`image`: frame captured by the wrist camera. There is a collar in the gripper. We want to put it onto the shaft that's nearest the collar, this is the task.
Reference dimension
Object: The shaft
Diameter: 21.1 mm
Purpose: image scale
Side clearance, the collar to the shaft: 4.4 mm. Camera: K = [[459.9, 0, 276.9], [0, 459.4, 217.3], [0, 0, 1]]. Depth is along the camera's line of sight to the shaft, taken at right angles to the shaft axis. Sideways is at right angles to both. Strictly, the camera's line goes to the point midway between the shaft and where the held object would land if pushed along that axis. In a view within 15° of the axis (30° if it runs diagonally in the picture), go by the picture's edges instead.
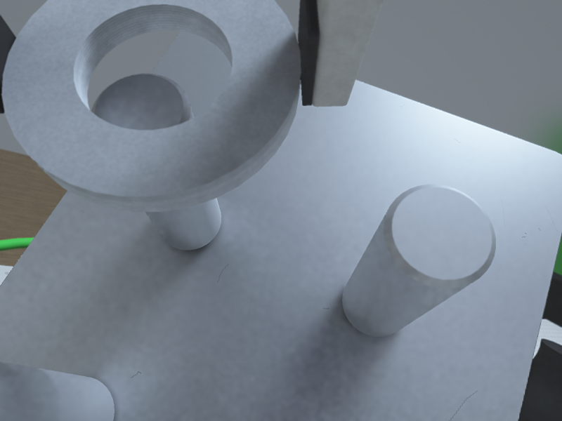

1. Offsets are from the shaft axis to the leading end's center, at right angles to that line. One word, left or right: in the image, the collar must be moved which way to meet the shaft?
left
